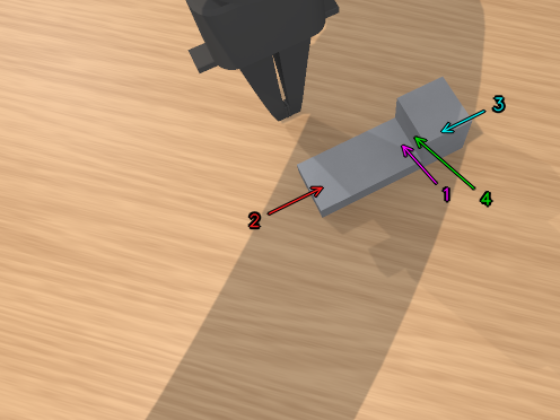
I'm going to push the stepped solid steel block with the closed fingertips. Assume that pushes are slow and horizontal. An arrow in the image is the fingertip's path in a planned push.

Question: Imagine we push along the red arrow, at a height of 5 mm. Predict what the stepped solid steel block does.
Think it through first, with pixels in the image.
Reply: The push goes from (269, 213) to (321, 187).
In the image, it goes mostly right.
The center of mass is at (399, 142). Projected to the push's height, it's at (399, 148).
The push's line passes through the center of mass.
Pushing right, through the center of mass, slides it with almost no turn.
Answer: It slides along with almost no turn.
